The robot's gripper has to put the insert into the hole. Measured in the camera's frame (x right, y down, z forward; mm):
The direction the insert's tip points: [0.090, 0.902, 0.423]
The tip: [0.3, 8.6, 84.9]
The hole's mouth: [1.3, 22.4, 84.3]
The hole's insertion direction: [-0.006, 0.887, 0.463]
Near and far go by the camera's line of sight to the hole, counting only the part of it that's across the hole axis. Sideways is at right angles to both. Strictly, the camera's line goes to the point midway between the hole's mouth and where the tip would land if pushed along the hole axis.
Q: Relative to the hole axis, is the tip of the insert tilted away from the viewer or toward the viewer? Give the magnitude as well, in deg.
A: Toward, 2 degrees

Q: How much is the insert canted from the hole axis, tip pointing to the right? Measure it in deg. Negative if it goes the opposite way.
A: +6

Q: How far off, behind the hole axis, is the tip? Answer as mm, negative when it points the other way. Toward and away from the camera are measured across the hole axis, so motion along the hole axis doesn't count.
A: +6.9

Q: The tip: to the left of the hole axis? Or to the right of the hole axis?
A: Left
